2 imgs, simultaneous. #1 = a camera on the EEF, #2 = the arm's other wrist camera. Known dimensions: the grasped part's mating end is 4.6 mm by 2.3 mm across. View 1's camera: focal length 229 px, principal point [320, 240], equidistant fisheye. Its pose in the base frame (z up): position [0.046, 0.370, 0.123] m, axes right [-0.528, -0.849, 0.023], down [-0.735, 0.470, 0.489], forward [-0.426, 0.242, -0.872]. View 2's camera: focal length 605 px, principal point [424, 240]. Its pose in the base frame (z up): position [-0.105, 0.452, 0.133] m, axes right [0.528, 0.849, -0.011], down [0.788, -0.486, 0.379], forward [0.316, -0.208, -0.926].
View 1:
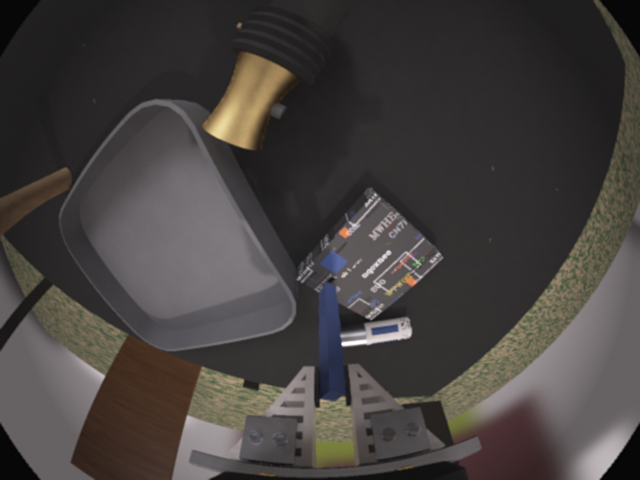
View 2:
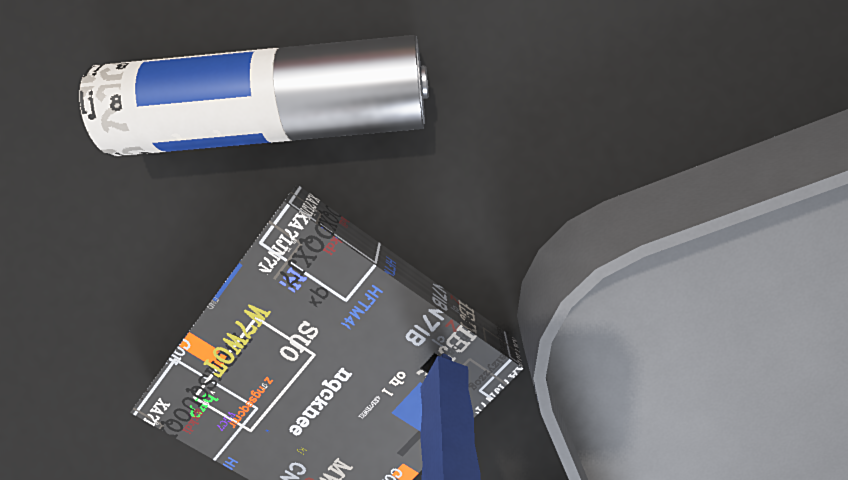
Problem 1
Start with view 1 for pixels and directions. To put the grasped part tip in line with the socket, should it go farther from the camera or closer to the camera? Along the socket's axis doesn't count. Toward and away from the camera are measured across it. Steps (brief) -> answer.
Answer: View 1: leading end at [327, 283], socket at [330, 280]
View 2: leading end at [442, 357], socket at [432, 364]
Let g be the gap along the axis, d the offset away from view 1's camera, and s the offset to the right in view 1
s ≈ -2.6 mm
In view 1 it looks 1.5 mm out along the axis: 0.64 g + 0.77 d + 0.01 s = 1.5
In view 2 it looks -1.6 mm out along the axis: 0.56 g - 0.83 d + 0.07 s = -1.6
Solving: g = 0.2 mm, d = 1.8 mm
Final answer: Closer
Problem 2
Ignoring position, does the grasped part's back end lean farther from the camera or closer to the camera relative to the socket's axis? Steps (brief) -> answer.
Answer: If it were straight, the grasped part would be seen about 40° from end-on
It's seen about 37° from end-on
Its back end leans 40 - 37 = 3° closer to the camera, so its leading end points farther from the camera
Final answer: Closer
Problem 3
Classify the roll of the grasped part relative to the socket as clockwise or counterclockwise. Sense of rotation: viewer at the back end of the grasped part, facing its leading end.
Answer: Counterclockwise
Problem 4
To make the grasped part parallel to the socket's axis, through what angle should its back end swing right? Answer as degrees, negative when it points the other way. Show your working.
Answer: Leading end at [327, 283]
50 mm back along its center line: [330, 347]
If it were straight, that would be at [331, 351]
The difference has a component of 1.2 px left
At about 2.19 px/mm, that's 1.2 / 2.19 = 0.5 mm
Its back end leans asin(0.5 / 50) = 1° that way, so its leading end points right
Final answer: 1
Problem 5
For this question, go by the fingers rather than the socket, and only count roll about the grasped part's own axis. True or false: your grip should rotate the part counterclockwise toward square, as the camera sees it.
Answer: True
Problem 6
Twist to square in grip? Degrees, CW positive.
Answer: -28°
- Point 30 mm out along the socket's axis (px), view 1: [334, 316]
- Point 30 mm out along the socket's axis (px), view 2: [433, 454]
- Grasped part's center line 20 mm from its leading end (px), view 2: [446, 417]
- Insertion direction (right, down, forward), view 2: [0.01, -0.38, 0.93]
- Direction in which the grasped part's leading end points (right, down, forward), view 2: [-0.01, -0.43, 0.90]
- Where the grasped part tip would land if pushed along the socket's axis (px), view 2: [442, 356]
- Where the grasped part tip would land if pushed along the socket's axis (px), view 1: [327, 283]
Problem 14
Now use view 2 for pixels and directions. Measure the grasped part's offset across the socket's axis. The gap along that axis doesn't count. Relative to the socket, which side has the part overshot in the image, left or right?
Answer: Right
